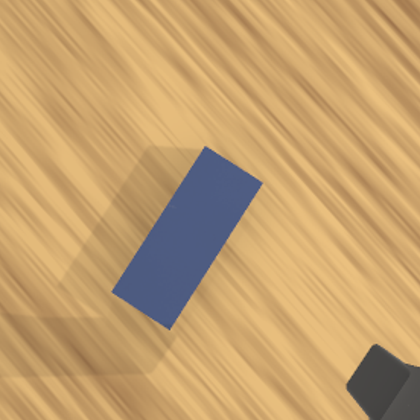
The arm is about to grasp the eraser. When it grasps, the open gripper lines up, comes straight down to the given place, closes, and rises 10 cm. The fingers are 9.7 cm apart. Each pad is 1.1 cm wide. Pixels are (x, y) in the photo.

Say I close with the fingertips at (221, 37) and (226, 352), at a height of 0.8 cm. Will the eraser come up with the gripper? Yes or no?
No
